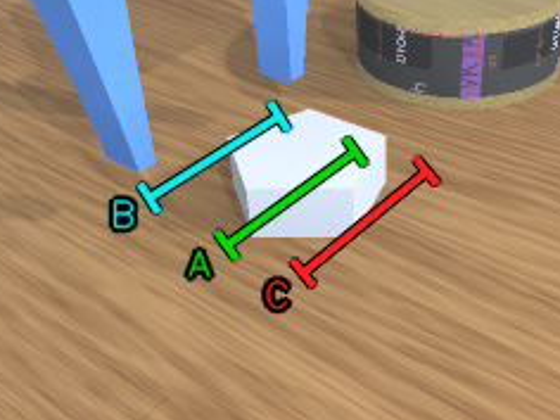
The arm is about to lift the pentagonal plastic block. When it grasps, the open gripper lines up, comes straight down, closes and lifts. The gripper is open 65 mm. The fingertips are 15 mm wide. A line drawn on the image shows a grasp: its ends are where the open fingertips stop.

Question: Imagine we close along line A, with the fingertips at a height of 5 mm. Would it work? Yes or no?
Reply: Yes
